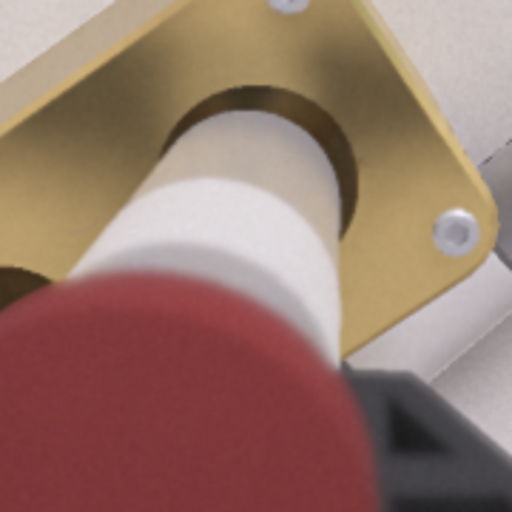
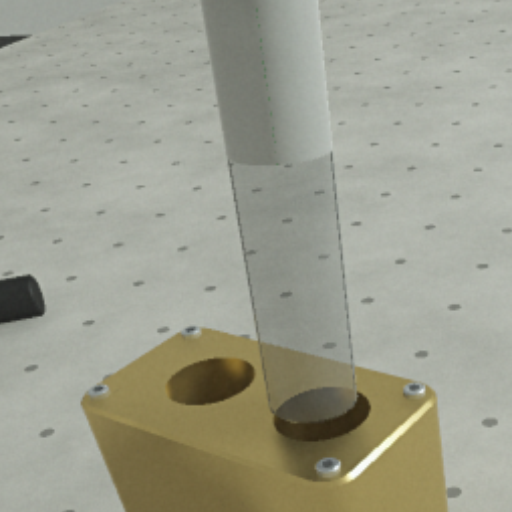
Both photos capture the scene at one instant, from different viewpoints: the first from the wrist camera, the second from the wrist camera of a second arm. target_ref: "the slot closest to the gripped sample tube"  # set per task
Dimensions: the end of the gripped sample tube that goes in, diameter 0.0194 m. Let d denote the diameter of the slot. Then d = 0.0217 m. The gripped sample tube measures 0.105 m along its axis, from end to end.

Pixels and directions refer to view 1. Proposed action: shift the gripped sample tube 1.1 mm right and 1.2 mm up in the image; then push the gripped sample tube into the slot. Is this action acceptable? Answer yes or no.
No. Tilt the gripped sample tube's rear end 3° right and 4° down in the image, pivoting on its leading end. Then make that move, and push it straight in.
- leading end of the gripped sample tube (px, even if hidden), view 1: (247, 201)
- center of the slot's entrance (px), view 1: (257, 186)
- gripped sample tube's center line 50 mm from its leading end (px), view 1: (212, 301)
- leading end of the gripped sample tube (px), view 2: (313, 404)
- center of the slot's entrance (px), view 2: (321, 413)
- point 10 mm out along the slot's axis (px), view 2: (313, 373)
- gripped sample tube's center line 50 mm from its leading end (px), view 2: (281, 163)
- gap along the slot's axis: 2.1 mm
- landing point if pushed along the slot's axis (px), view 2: (315, 412)
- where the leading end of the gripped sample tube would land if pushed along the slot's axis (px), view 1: (247, 196)

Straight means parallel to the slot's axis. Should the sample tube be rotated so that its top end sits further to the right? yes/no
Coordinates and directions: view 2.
no

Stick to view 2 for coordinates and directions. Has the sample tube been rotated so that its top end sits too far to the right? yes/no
yes
